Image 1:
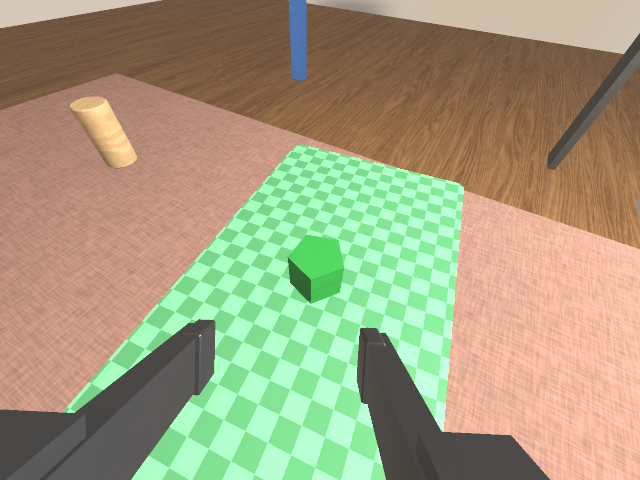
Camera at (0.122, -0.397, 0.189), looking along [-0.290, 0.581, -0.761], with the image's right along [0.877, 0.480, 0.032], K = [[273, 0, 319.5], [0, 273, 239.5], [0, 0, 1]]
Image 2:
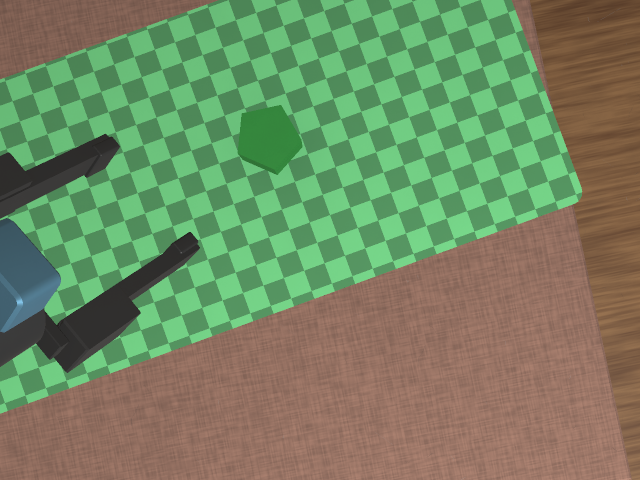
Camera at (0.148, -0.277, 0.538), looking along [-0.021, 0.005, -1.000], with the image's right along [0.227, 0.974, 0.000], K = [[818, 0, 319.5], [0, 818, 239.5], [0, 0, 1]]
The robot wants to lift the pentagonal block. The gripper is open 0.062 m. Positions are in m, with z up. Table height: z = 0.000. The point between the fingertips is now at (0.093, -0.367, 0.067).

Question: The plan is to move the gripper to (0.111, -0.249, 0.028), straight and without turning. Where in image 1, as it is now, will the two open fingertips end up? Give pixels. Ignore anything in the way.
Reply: (352, 241) and (432, 245)

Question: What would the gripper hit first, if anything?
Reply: The pentagonal block
